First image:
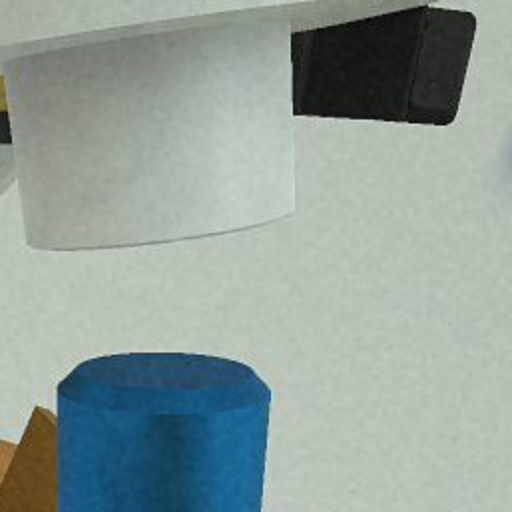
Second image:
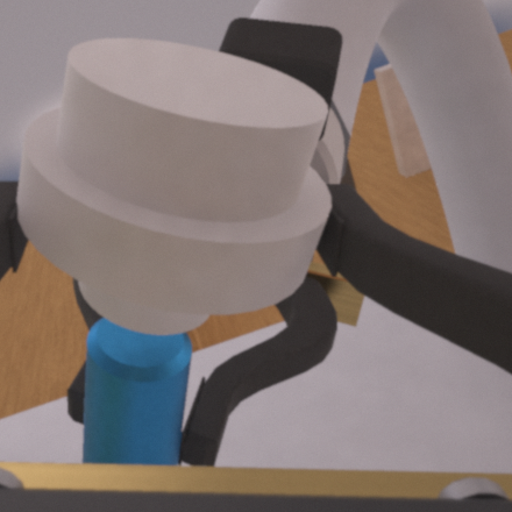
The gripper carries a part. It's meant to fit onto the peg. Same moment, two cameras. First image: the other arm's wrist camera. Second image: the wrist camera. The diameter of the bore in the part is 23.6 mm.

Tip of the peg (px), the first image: [163, 369]
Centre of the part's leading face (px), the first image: [158, 227]
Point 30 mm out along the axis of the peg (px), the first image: [176, 47]
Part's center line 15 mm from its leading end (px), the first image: [144, 63]
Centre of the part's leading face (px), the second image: [145, 288]
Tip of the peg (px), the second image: [140, 335]
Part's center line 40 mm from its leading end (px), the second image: [190, 102]
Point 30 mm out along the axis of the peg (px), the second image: [150, 212]
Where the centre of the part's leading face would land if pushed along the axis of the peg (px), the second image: [140, 343]
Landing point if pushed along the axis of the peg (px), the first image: [153, 364]
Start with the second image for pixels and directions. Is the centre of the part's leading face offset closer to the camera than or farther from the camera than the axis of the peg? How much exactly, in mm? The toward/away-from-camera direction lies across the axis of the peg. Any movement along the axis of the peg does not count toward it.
Closer, 2.5 mm
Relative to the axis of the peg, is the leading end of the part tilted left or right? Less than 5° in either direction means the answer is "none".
Left
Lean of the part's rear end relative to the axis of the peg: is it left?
No
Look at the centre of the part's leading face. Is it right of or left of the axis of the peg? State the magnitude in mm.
Right, 0.3 mm
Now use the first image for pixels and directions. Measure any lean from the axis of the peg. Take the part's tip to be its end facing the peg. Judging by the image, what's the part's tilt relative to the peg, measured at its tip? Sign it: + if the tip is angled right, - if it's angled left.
7°
